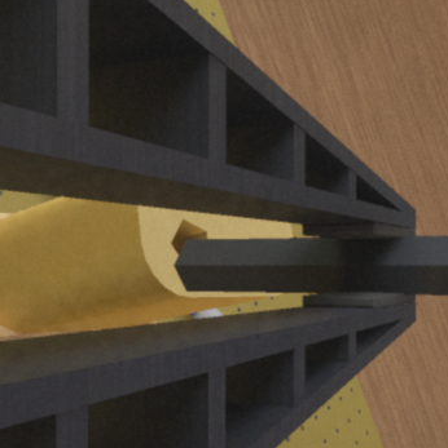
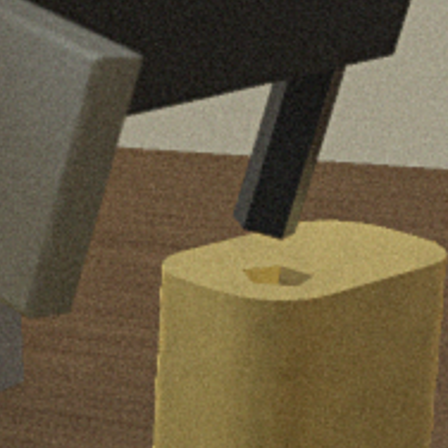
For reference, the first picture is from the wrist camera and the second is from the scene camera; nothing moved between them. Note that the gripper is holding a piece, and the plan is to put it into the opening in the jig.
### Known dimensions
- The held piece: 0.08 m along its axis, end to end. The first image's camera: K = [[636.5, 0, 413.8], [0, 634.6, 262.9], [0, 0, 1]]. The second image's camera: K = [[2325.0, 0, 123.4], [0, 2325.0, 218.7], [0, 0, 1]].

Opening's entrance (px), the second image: [277, 275]
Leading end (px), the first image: [191, 265]
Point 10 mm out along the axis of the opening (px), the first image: [231, 234]
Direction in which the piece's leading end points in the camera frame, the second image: [-0.26, 0.92, 0.29]
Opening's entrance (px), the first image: [192, 245]
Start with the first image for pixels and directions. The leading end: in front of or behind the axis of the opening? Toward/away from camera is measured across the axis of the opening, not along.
In front
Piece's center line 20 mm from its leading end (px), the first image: [294, 265]
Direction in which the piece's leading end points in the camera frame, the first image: [-0.95, 0.00, 0.32]
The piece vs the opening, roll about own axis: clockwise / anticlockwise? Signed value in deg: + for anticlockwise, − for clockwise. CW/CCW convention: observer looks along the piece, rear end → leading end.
+2.6
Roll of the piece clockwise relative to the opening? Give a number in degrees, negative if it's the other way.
-2.6
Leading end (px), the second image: [263, 227]
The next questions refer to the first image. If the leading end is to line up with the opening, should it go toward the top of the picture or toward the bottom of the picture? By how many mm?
Up, 3.6 mm
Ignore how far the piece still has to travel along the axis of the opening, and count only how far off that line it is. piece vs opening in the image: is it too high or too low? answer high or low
low
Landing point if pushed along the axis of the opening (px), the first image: [147, 276]
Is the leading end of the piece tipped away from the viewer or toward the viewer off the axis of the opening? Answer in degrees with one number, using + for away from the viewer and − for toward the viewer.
-4.7
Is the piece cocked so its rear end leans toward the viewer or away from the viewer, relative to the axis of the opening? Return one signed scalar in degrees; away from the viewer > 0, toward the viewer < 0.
+4.7
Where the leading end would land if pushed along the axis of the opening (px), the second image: [258, 302]
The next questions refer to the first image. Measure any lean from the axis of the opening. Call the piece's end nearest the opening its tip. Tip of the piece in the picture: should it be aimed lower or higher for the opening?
lower
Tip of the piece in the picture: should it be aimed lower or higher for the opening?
lower
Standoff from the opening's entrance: 10.7 mm
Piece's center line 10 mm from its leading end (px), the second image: [284, 159]
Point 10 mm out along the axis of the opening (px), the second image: [281, 208]
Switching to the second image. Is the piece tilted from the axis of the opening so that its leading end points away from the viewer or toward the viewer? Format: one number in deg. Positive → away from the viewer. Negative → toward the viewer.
+1.0
